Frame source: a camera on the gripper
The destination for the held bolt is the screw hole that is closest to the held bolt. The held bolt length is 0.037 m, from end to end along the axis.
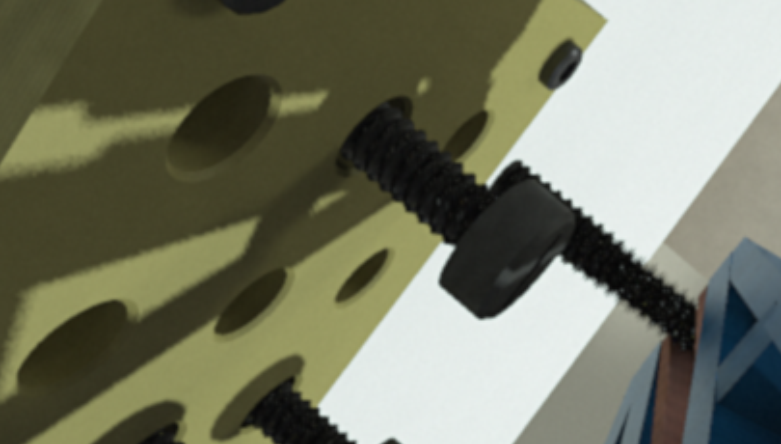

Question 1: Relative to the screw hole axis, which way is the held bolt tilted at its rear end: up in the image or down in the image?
up
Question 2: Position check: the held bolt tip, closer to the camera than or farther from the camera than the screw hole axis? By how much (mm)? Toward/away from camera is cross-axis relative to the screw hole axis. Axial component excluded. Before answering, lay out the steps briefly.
Tip at (501, 180), screw hole at (465, 141)
Gap along the axis ≈ 4.3 mm
Pushed straight in, it lands at (462, 147)
Its miss has a component of 1.1 px farther from the camera
Scale that way ≈ 3.91 px/mm
Offset = 1.1 / 3.91 = 0.3 mm
Answer: farther, 0.3 mm
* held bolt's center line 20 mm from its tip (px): (690, 327)
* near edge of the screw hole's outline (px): (456, 133)
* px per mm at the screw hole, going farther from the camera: 3.9
